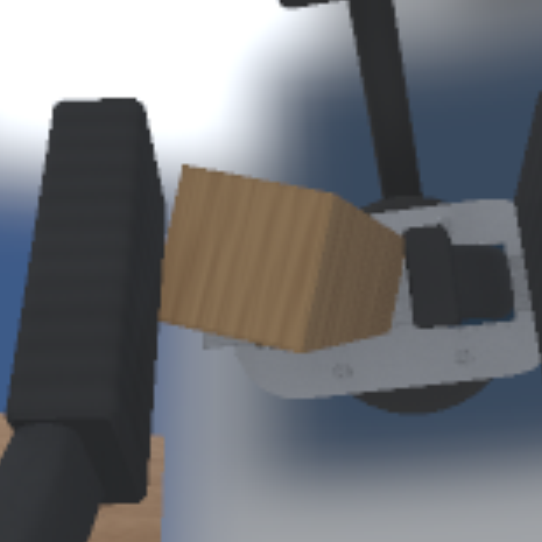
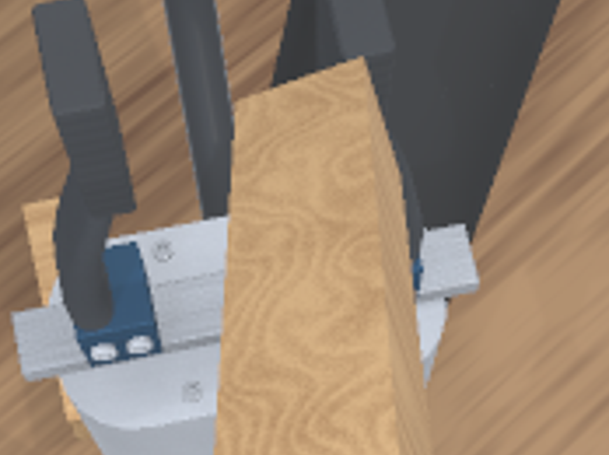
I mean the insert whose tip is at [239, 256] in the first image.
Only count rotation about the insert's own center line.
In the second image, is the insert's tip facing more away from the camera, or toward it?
away
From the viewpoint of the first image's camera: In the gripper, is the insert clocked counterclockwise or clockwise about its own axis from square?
clockwise
